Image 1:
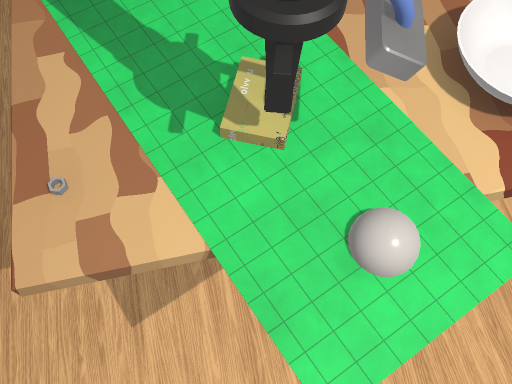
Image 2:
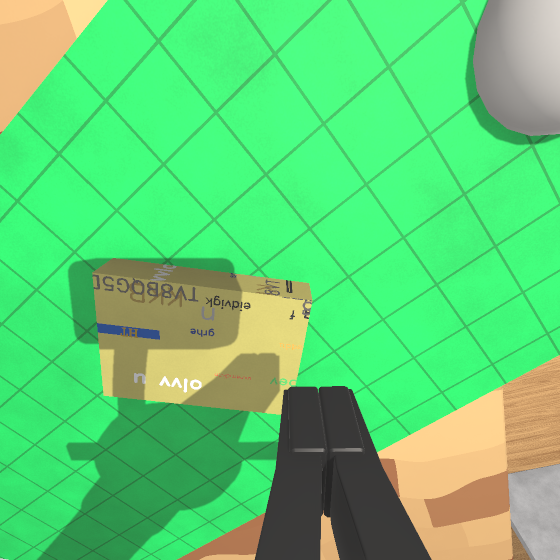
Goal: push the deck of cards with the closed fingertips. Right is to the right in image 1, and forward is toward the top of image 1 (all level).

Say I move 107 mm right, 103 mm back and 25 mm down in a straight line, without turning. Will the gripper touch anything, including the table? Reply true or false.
false
